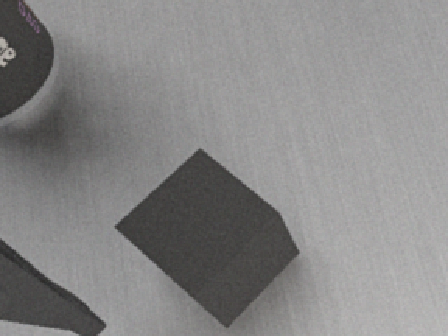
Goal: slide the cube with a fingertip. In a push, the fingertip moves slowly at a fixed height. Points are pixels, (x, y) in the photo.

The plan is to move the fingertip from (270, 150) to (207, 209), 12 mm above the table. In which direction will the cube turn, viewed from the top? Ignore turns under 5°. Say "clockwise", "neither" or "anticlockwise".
anticlockwise
